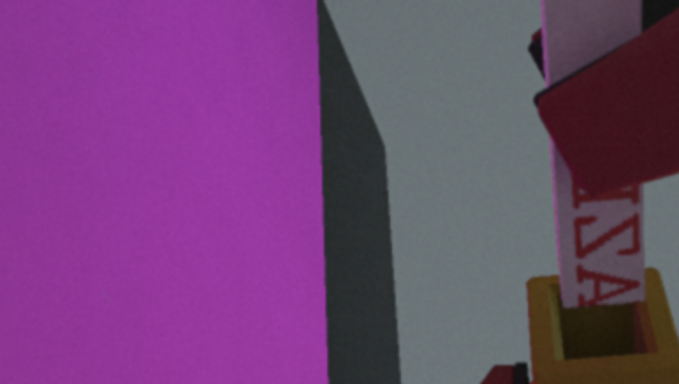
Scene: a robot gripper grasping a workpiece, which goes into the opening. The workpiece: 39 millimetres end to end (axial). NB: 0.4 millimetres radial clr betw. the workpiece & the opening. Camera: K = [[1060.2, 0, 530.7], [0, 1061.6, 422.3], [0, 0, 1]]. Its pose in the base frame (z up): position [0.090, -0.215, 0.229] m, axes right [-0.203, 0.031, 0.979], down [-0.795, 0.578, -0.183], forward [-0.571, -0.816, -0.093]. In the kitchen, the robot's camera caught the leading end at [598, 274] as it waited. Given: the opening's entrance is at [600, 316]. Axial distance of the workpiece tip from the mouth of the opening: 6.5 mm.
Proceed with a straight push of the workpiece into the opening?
Yes. It's lined up and straight, so guide it straight in.
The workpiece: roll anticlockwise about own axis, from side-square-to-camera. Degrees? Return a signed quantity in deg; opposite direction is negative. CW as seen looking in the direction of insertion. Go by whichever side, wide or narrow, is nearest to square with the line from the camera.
4
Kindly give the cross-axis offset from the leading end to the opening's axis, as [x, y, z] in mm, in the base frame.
[0.0, 0.0, 0.0]
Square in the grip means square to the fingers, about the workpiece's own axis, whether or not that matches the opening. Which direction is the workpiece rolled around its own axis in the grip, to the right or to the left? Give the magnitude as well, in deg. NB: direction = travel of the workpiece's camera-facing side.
0°
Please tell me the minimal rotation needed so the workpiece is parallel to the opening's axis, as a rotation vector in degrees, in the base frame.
[0, 0, 0]
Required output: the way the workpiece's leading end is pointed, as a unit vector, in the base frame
[-0.99, 0.00, -0.13]
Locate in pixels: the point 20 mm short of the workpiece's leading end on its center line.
[592, 129]
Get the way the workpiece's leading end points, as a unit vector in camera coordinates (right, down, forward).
[0.07, 0.81, 0.58]
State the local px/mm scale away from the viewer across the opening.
3.6
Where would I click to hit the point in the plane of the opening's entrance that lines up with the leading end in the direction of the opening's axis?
[600, 316]
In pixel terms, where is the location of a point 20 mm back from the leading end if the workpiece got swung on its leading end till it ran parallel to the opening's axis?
[592, 129]
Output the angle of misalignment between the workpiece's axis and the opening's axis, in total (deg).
0
